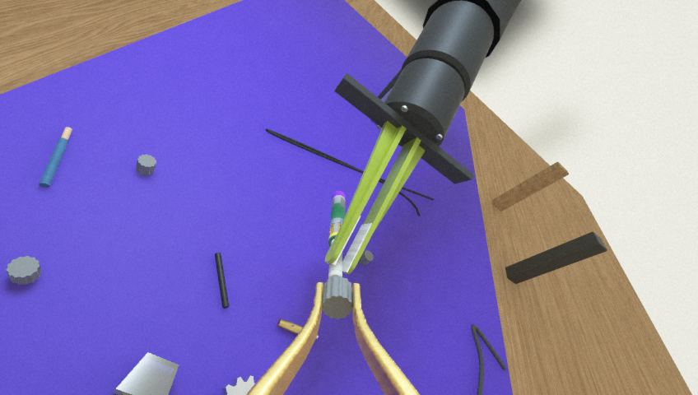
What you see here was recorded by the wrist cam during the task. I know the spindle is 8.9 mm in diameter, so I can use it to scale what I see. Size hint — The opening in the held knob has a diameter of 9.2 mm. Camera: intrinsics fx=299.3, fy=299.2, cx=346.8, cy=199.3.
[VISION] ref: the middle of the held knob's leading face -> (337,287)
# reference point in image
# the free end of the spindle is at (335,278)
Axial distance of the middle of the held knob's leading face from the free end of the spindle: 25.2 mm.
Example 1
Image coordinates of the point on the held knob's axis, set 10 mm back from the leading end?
(337,300)
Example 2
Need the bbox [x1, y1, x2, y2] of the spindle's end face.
[329, 274, 340, 283]
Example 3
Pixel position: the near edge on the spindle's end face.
(335,274)
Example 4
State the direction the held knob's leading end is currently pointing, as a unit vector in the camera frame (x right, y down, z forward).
[-0.01, -0.41, 0.91]
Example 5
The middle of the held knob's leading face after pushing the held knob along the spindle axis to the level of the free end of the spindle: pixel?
(338,259)
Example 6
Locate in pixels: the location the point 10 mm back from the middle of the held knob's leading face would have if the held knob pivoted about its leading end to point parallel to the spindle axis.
(337,300)
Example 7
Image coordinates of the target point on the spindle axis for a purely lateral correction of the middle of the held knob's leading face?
(333,308)
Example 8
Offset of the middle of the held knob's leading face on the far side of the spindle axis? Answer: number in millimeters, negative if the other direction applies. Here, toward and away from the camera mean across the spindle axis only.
-14.8
